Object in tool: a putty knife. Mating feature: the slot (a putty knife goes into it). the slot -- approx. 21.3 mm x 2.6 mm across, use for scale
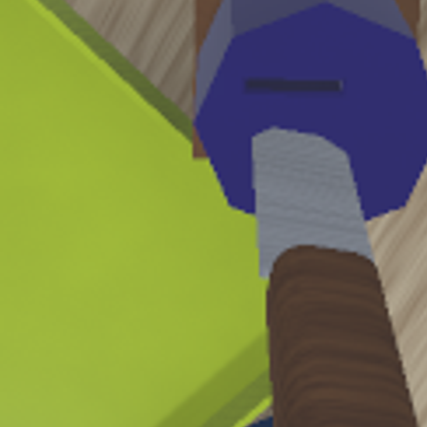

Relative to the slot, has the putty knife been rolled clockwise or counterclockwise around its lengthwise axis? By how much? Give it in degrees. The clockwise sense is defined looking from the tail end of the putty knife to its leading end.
10 degrees clockwise
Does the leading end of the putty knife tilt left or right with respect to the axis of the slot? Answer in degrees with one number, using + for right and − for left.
0
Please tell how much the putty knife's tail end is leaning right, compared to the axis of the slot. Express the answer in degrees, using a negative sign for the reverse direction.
0
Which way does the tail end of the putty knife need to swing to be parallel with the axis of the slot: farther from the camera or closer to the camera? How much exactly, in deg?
0 degrees
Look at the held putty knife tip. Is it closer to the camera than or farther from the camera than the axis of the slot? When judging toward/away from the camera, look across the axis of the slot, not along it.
Farther
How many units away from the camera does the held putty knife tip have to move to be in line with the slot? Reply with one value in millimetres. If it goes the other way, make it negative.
-4.6
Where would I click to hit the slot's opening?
(294, 86)
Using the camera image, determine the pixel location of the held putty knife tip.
(297, 133)
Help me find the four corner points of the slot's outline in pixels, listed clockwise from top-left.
(247, 80), (341, 81), (341, 92), (247, 91)
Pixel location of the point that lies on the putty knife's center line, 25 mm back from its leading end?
(304, 180)
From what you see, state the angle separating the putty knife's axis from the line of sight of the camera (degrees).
22
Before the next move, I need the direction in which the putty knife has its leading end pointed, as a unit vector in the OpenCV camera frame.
[-0.07, -0.31, 0.95]
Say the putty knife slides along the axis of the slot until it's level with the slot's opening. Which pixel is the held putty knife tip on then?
(292, 105)
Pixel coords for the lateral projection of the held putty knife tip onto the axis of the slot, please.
(299, 112)
